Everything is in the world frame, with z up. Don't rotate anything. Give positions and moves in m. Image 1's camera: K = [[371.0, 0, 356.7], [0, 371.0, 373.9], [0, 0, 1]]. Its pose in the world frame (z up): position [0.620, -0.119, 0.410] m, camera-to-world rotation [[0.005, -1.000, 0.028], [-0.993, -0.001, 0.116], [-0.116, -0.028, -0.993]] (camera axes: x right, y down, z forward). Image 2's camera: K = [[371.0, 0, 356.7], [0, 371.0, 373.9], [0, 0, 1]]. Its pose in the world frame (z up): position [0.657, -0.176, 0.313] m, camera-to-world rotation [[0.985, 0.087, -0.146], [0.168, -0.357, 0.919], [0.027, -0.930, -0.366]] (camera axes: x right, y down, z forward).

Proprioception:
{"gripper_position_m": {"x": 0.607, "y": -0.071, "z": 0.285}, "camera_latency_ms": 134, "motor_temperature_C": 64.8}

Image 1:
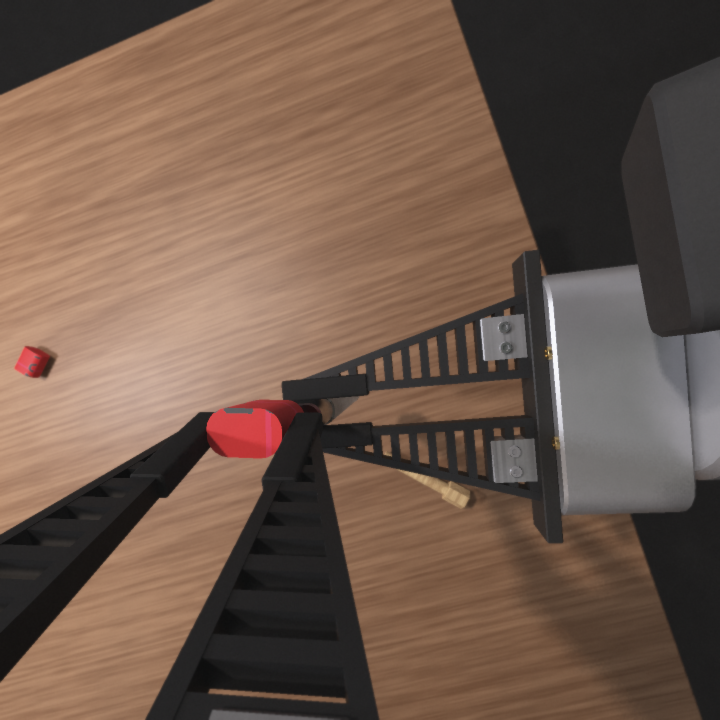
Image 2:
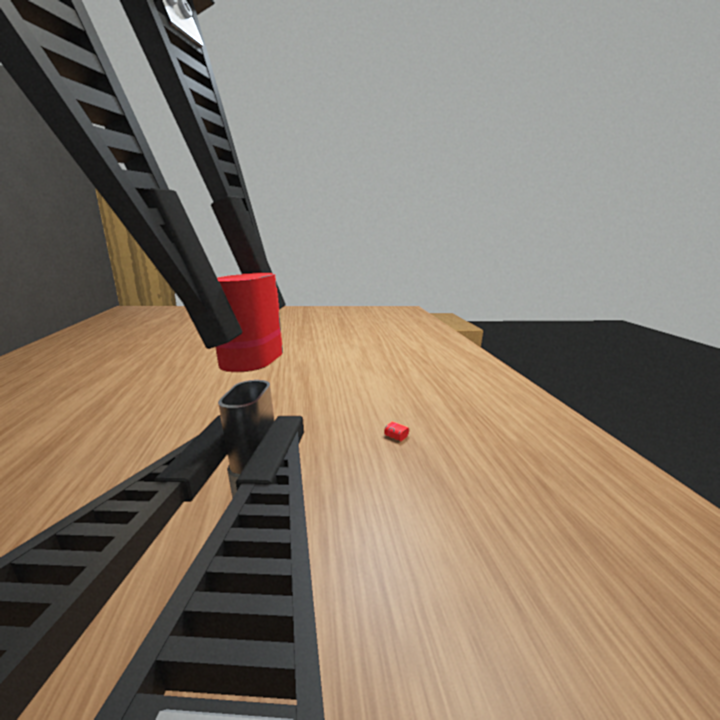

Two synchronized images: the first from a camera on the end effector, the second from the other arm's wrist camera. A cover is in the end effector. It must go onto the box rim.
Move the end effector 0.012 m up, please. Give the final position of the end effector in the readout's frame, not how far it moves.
{"x": 0.607, "y": -0.071, "z": 0.297}

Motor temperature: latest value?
64.8 C

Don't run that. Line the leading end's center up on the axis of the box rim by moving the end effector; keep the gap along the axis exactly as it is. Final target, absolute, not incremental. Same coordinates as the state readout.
{"x": 0.606, "y": -0.077, "z": 0.285}
